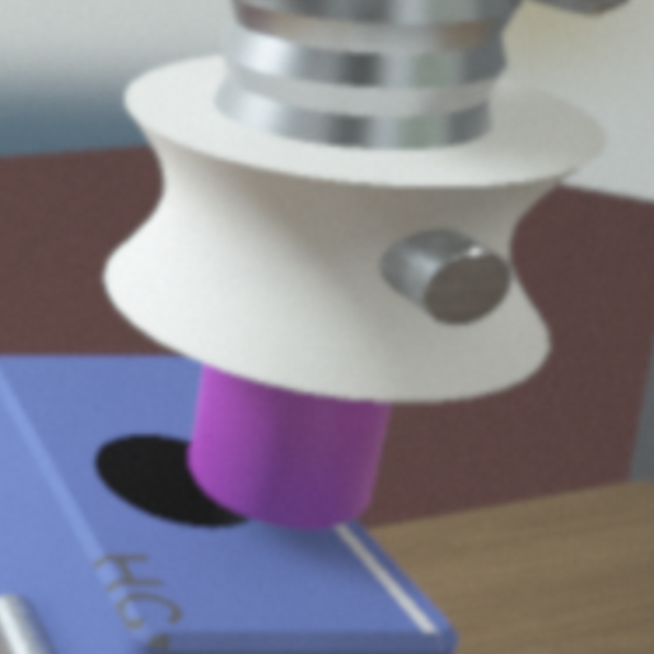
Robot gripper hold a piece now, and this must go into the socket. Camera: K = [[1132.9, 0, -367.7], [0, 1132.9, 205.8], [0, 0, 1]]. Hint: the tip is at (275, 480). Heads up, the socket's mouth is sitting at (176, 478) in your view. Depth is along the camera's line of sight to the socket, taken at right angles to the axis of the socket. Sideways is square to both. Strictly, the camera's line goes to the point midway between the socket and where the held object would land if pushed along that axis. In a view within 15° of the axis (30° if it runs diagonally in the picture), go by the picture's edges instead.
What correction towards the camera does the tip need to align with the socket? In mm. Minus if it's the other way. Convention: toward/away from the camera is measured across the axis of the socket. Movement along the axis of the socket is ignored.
-0.1

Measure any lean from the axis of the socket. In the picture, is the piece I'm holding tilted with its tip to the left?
No

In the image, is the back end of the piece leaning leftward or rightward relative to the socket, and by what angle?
Leftward, 3°
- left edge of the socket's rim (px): (95, 453)
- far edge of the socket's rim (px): (188, 440)
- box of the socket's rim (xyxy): [93, 433, 262, 528]
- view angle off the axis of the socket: 57 degrees
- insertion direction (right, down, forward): [0.00, 0.92, 0.40]
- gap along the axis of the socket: 2.5 mm
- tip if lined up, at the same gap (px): (182, 452)
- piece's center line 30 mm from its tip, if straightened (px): (379, 99)
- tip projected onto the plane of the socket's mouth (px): (268, 507)
